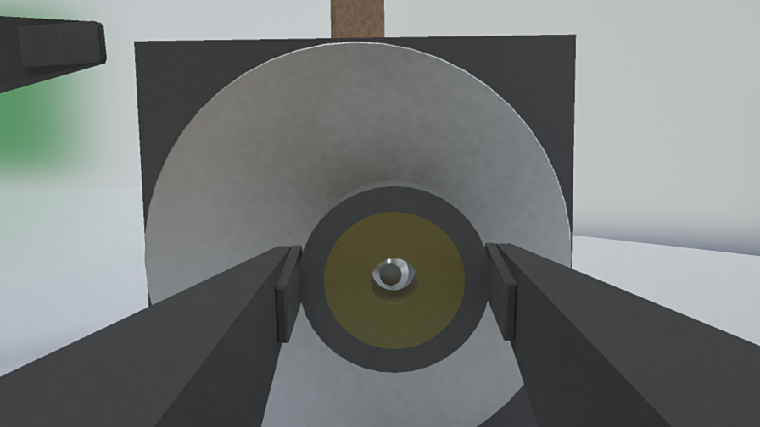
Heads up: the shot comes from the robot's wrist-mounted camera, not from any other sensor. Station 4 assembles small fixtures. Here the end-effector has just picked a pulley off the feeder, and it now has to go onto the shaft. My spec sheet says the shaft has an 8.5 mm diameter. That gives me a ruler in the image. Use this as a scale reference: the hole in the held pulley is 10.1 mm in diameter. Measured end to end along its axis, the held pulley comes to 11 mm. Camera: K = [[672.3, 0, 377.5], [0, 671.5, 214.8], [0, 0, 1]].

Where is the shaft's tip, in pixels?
[390, 274]
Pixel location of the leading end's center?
[393, 268]
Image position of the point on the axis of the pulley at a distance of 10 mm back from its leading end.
[394, 279]
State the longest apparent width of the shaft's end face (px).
22 px
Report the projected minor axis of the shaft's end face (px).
22 px
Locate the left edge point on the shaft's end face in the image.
[379, 274]
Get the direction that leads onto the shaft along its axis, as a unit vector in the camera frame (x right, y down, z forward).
[0.01, -0.12, 0.99]
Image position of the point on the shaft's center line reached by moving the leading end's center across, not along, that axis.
[390, 275]
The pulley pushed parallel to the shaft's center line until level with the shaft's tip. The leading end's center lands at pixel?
[393, 268]
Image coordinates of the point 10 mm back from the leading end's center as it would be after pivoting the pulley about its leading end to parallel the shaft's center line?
[394, 277]
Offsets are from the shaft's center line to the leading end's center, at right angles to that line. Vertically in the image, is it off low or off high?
High
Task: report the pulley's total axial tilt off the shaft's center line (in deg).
2 degrees
